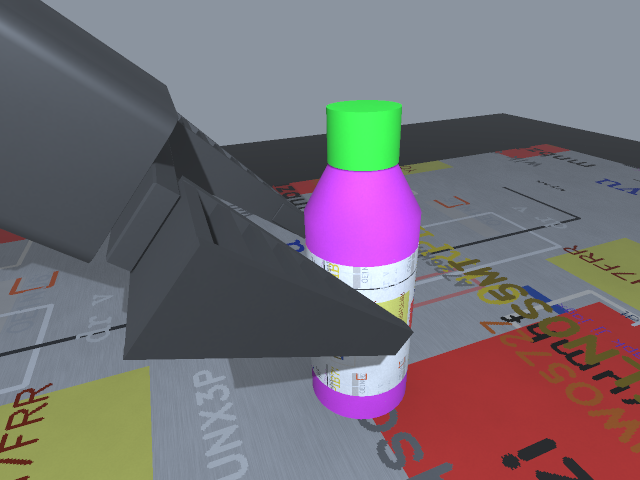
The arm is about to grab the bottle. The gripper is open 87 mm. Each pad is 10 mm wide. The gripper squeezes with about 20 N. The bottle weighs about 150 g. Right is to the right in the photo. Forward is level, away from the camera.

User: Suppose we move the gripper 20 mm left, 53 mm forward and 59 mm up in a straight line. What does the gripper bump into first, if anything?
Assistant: The bottle
